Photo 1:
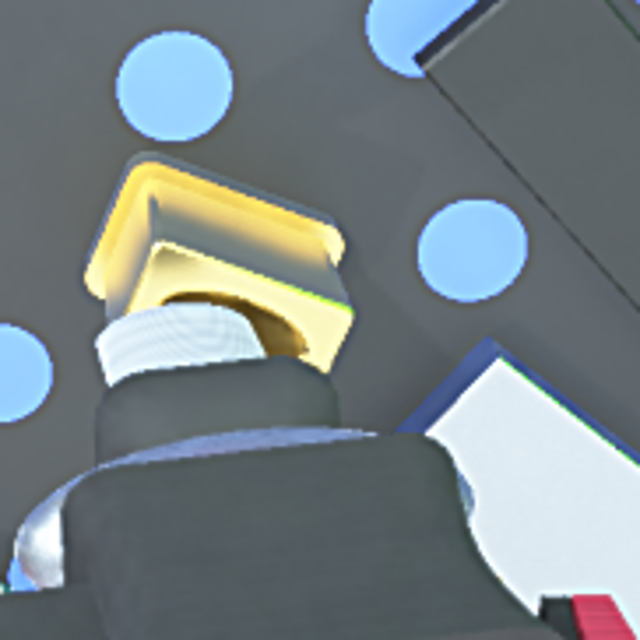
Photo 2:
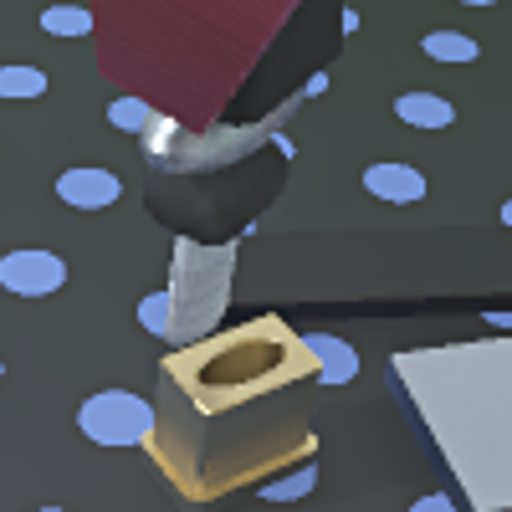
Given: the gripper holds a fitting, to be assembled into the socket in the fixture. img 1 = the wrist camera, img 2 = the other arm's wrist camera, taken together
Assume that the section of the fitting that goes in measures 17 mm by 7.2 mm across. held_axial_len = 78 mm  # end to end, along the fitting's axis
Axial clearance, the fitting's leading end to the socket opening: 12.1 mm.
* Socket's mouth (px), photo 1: (232, 333)
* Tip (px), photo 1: (173, 333)
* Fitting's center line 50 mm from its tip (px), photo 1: (267, 575)
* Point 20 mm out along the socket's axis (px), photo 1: (251, 414)
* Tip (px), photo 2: (195, 319)
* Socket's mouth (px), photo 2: (242, 361)
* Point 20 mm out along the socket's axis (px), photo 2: (256, 275)
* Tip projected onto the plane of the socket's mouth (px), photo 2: (189, 370)
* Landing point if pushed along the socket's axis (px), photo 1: (165, 287)
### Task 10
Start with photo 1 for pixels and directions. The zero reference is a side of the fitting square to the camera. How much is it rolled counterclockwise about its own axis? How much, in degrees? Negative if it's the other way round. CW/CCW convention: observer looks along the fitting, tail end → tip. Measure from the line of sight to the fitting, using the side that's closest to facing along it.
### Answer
-17
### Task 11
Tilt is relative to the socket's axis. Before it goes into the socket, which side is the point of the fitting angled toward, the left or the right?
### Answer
It's angled toward the left.
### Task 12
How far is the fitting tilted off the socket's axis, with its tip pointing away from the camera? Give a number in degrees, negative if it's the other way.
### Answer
0
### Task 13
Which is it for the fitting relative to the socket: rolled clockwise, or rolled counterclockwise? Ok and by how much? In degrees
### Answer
Counterclockwise, 25°
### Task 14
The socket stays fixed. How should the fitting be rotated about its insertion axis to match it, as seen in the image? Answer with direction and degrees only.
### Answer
clockwise 25 degrees
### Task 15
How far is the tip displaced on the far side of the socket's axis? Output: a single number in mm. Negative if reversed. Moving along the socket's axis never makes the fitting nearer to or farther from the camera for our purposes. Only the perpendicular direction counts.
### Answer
-7
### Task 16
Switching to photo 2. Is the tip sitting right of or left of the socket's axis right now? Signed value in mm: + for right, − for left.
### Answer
-9
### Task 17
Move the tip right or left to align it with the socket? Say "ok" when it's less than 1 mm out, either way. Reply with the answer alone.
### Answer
Right
